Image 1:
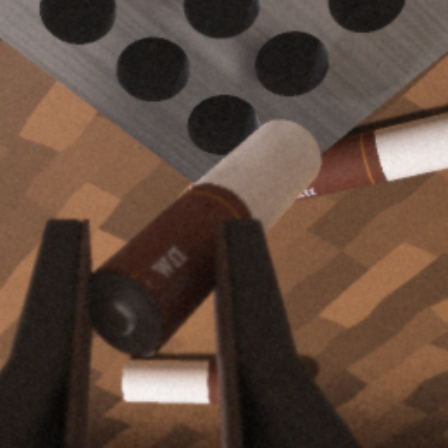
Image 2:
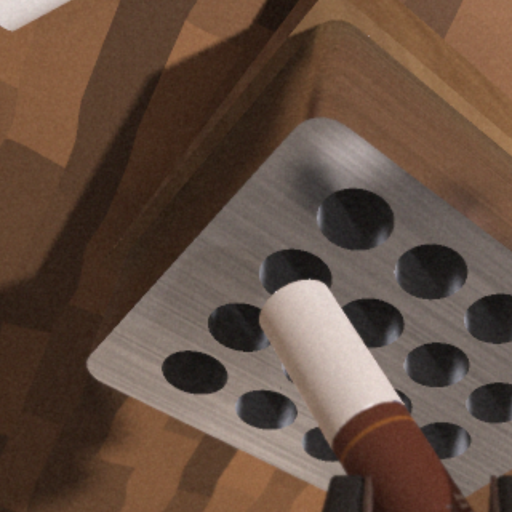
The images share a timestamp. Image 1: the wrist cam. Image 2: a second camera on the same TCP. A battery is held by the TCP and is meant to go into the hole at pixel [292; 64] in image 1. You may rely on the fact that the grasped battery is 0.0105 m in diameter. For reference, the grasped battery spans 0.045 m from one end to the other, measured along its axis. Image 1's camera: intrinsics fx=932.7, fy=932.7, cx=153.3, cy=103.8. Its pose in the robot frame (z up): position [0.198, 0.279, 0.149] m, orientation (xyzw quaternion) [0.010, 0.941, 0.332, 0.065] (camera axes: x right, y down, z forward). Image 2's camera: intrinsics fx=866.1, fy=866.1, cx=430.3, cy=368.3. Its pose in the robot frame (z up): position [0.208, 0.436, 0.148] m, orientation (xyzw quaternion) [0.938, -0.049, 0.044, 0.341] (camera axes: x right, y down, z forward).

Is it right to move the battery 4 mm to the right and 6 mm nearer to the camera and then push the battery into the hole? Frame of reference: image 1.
No. Tilt the battery's rear end 26° to the right and 17° further from the camera, pivoting on its tip. Then make that move, and slide it straight in.
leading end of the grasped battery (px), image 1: x=286, y=153
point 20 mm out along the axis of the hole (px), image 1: x=311, y=138
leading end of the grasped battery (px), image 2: x=293, y=306
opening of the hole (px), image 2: x=295, y=277
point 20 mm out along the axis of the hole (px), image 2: x=280, y=373
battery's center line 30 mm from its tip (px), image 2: x=399, y=477
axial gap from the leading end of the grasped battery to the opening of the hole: 14 mm
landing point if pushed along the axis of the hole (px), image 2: x=303, y=243
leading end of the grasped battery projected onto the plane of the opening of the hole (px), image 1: x=276, y=102

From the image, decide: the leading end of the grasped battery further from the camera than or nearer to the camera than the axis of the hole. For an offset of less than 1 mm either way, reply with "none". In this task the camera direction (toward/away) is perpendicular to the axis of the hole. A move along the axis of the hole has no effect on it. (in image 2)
nearer

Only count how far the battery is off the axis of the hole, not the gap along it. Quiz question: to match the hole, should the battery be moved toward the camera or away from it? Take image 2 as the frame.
Away from it

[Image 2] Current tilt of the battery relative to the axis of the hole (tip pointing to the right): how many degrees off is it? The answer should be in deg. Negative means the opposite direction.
-31
